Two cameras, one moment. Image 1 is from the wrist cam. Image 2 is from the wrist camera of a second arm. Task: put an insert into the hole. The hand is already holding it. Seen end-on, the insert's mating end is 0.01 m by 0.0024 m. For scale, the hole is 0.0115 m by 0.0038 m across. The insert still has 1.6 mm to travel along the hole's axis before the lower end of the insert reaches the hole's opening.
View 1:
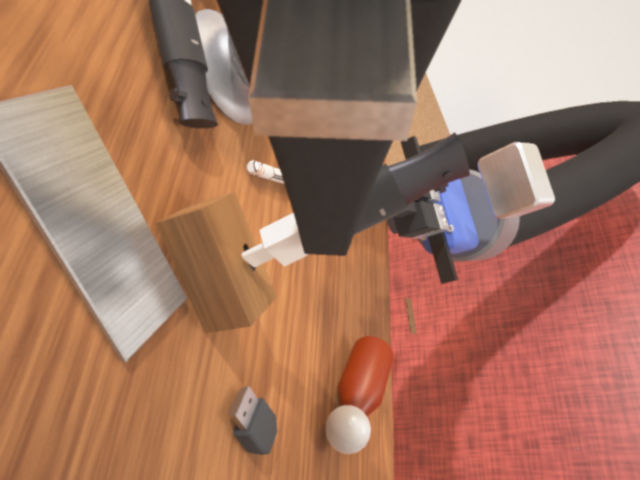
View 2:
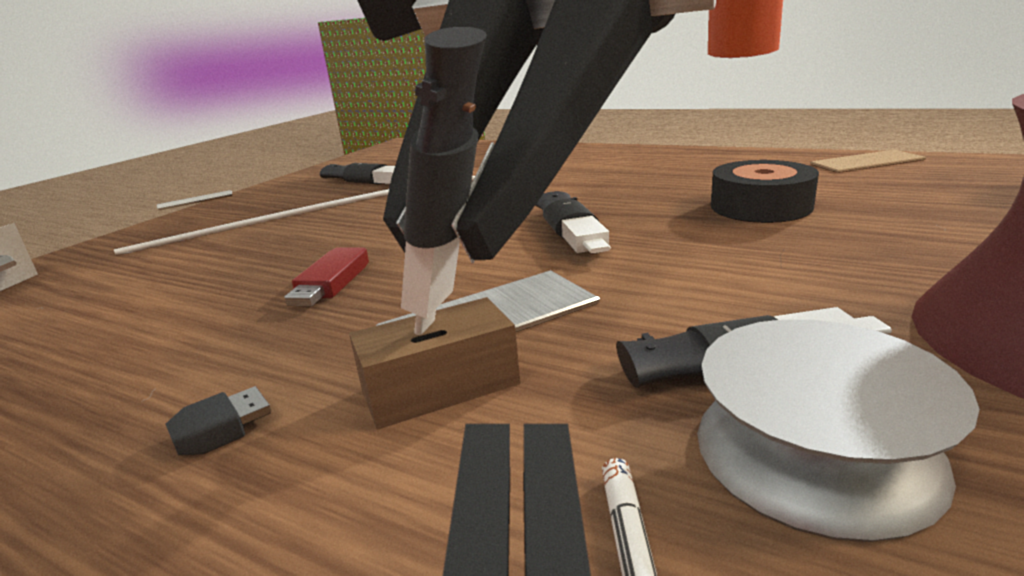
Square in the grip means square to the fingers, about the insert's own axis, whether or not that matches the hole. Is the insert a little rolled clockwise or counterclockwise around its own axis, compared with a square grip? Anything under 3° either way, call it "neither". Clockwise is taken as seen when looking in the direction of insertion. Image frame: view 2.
neither
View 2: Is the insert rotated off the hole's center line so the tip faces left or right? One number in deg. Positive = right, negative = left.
-12
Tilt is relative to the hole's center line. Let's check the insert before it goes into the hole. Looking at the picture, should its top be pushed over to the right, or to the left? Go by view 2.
Left
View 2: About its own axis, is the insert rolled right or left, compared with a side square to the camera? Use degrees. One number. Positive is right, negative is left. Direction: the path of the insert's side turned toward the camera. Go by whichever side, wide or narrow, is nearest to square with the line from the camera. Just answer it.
-26
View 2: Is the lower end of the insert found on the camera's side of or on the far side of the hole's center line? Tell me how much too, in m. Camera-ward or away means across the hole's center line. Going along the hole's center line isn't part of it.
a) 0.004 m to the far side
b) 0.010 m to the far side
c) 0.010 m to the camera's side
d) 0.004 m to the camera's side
a
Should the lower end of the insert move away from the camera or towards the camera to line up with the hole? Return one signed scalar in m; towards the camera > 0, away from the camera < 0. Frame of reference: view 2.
+0.004
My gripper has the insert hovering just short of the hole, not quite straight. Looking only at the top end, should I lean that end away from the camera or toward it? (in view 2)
Away from the camera.
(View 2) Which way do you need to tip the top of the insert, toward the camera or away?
away
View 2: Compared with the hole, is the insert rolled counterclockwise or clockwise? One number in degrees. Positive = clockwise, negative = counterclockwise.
-44
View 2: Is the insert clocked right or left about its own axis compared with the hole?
right
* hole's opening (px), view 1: [249, 257]
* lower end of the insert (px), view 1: [248, 260]
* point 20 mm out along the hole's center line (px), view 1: [294, 246]
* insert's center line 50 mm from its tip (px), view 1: [367, 201]
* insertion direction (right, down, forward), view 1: [-0.87, 0.21, 0.44]
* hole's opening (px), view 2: [429, 336]
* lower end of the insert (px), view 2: [424, 326]
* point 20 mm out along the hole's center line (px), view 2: [419, 276]
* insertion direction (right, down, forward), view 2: [0.08, 0.90, 0.42]
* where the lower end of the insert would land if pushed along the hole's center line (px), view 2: [425, 330]
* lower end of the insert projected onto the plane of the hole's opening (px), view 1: [244, 261]
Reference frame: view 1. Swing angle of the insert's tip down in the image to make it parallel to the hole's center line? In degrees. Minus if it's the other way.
-13
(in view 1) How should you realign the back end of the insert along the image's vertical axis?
Tilt it down
